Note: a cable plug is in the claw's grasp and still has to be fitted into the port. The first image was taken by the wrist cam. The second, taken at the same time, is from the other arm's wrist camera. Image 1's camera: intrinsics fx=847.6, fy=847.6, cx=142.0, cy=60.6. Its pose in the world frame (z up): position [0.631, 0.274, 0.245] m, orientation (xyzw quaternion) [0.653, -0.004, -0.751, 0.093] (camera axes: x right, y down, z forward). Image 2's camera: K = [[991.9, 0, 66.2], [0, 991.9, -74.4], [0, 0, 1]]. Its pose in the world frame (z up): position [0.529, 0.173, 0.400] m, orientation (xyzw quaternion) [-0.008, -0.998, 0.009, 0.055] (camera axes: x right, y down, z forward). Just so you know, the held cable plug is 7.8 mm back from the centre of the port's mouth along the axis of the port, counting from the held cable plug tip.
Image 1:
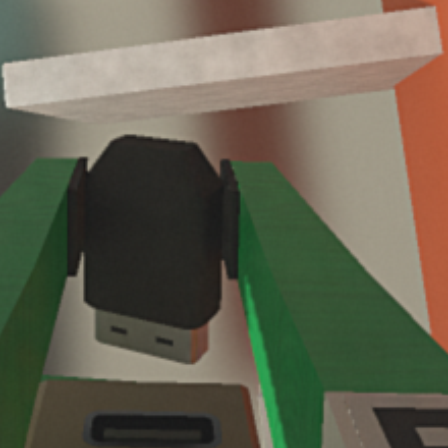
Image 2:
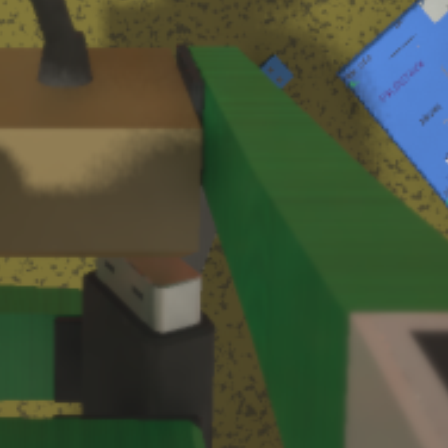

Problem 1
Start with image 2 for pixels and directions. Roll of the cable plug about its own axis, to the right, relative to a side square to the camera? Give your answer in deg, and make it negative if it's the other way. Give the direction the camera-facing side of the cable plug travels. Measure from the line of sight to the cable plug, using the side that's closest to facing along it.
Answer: 30
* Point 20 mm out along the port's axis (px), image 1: (154, 299)

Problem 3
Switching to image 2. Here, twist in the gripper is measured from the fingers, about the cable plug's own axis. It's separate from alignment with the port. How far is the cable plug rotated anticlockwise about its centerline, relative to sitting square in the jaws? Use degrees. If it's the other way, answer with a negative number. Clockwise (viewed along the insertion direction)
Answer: -25

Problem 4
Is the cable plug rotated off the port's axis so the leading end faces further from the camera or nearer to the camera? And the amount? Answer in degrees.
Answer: 0 deg
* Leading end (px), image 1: (151, 344)
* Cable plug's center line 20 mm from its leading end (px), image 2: (144, 391)
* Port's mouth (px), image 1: (152, 429)
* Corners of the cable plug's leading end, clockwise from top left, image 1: (91, 341), (112, 324), (211, 347), (194, 367)
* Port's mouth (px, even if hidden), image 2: (65, 195)
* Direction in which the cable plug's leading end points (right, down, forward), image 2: [0.00, -0.99, -0.14]
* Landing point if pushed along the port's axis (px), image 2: (147, 197)
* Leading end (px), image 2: (146, 252)
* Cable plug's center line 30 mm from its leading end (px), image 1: (153, 160)

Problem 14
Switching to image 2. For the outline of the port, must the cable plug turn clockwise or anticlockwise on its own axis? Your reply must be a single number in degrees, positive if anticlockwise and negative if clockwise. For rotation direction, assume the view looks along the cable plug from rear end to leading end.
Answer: 25

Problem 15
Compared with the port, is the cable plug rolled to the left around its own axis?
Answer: No
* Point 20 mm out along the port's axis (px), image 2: (65, 336)
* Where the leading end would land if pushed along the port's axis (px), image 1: (150, 390)

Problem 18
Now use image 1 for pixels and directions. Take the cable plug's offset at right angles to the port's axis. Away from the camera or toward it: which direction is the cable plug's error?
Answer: Away from the camera.

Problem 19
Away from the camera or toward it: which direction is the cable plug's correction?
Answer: Toward the camera.
